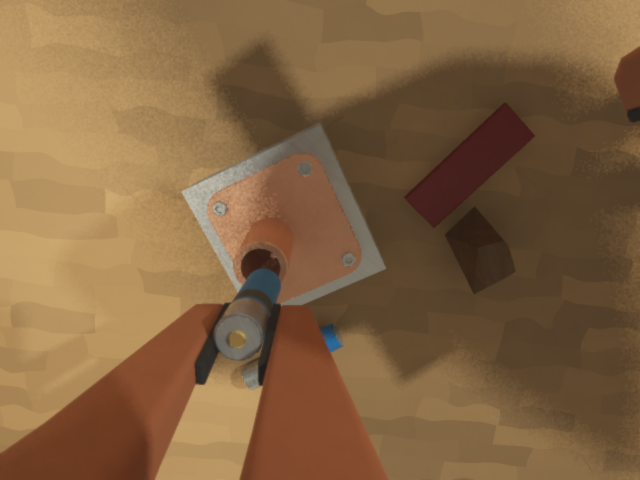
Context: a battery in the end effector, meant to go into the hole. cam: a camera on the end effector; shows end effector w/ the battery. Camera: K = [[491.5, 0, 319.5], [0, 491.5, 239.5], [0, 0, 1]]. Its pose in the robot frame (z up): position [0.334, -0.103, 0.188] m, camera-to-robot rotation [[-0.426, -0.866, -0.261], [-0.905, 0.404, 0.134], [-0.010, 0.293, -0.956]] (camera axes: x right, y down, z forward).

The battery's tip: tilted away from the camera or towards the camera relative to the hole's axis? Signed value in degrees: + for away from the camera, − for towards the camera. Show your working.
If it were straight, the battery would be seen about 23° from end-on
It's seen about 16° from end-on
Its tail end leans 23 - 16 = 7° towards the camera, so its tip points away from the camera
So: 7
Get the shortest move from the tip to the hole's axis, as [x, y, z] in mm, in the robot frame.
[4.4, -0.6, 0.0]
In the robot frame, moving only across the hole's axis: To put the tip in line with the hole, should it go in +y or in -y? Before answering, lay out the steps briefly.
Move right ≈ -2.6 mm, along [-0.70, -0.71, 0.00]
Move away from the camera ≈ -3.6 mm, along [-0.71, 0.70, 0.00]
y: -2.6 × -0.71 + -3.6 × 0.7 = -0.7 mm
So: -y
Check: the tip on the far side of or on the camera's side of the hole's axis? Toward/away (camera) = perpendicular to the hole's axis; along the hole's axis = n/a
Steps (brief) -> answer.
Tip at [263, 285], hole at [260, 267]
Gap along the axis ≈ 3.9 mm
Pushed straight in, it lands at [265, 280]
Its miss has a component of 10.9 px away from the camera
Scale that way ≈ 3.06 px/mm
Offset = 10.9 / 3.06 = 3.6 mm
So: far side
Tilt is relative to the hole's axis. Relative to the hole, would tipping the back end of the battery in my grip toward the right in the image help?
Yes
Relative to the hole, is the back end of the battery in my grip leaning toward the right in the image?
No
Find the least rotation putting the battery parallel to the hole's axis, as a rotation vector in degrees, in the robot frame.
[-3, -7, 0]
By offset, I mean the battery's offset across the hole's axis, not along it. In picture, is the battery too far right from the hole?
Yes
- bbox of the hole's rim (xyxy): [240, 248, 280, 286]
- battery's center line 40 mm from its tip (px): [241, 331]
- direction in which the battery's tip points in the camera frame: [0.01, -0.16, 0.99]
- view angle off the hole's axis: 22°
